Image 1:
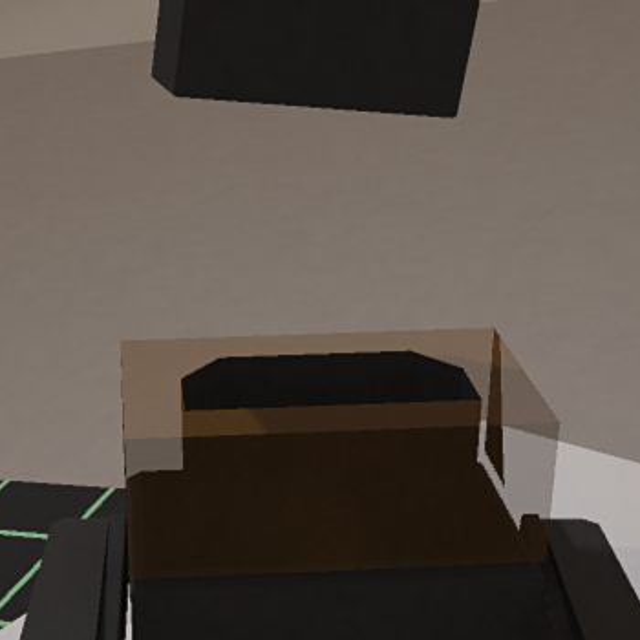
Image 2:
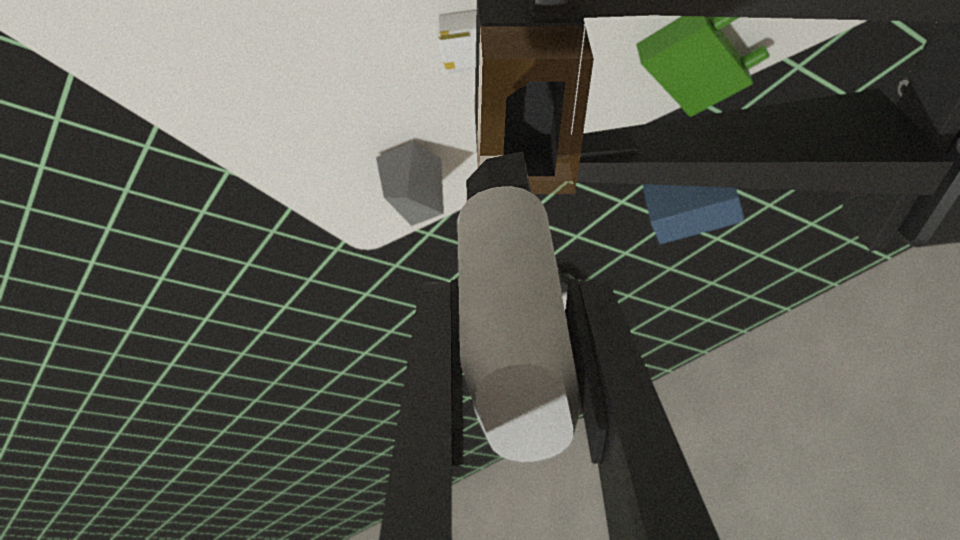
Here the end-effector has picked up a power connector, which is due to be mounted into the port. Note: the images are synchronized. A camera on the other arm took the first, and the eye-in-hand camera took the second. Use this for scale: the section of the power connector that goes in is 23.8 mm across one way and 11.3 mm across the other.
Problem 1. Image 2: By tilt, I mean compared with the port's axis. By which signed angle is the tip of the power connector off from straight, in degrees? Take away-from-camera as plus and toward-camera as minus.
+8°
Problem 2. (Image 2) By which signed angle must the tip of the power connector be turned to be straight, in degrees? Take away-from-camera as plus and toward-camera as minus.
-8°
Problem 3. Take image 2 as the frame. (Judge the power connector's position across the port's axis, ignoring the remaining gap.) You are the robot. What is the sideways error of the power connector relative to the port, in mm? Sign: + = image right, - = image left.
-7 mm
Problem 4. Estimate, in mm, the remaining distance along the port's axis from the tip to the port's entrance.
22 mm
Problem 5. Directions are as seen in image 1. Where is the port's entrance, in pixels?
(324, 378)
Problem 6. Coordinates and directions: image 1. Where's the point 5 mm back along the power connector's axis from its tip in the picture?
(304, 29)
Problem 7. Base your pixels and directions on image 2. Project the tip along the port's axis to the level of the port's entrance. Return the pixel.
(498, 139)
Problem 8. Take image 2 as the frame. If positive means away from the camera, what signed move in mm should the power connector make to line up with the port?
-1 mm
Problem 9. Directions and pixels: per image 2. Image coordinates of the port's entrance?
(532, 131)
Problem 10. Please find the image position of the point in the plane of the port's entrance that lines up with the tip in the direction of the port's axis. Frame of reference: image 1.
(291, 349)
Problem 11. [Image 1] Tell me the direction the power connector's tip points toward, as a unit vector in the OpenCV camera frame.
[-0.13, 0.89, 0.43]
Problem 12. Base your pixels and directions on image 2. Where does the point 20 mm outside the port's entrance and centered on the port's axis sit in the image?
(540, 194)
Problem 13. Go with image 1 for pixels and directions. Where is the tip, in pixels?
(295, 93)
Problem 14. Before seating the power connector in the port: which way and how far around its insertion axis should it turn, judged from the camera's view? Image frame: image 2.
clockwise 13°
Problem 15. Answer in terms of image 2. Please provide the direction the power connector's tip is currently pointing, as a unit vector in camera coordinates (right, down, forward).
[-0.03, -0.61, 0.79]
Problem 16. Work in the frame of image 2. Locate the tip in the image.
(504, 210)
